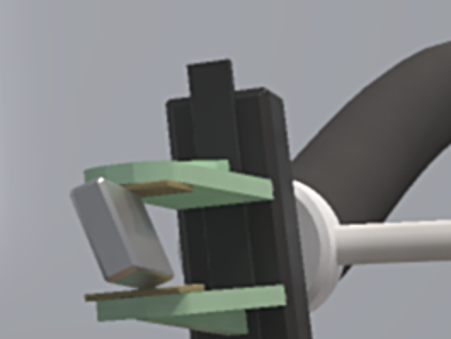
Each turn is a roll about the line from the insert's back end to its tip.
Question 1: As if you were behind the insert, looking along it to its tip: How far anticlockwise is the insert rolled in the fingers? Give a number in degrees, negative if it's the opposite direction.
-19

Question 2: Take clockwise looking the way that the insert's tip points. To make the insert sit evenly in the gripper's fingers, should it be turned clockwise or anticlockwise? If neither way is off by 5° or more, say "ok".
anticlockwise

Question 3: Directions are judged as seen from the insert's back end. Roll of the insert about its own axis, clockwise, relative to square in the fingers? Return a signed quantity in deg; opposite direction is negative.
+19
